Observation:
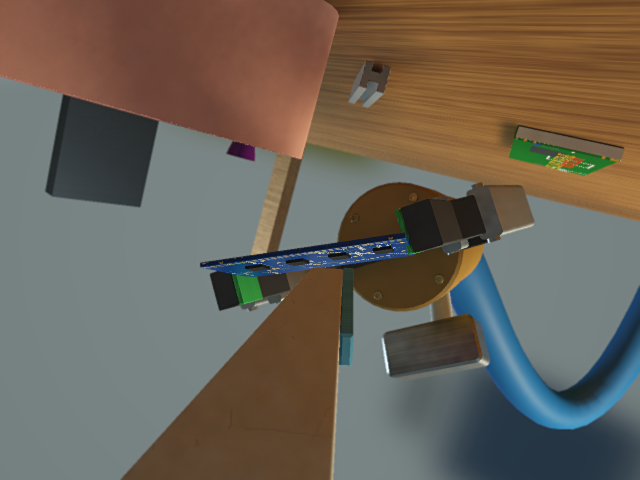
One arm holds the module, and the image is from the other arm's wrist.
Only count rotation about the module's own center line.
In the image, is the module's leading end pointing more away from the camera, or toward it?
toward

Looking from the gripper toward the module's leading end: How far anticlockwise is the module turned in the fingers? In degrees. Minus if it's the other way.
7
